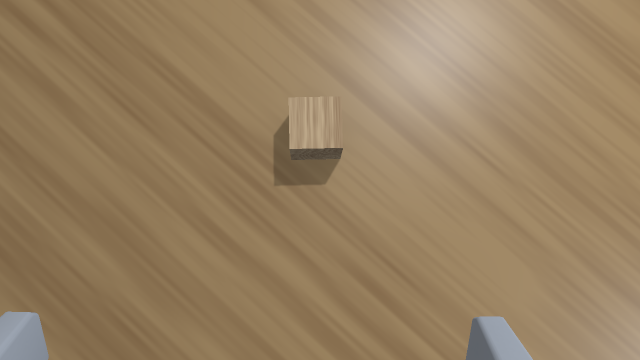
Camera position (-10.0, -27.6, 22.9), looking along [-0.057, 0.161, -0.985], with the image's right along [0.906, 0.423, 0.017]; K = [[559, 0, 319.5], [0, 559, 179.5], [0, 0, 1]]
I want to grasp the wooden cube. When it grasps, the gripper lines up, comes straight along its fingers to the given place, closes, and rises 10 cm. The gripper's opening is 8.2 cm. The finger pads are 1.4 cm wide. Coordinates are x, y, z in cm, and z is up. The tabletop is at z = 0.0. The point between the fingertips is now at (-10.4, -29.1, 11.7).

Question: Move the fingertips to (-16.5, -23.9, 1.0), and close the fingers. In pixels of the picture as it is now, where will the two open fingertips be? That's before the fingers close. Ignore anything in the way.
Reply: (100, 121) and (305, 124)

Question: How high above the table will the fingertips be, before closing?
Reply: 1.0 cm

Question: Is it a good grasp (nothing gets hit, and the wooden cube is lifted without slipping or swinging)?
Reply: No.
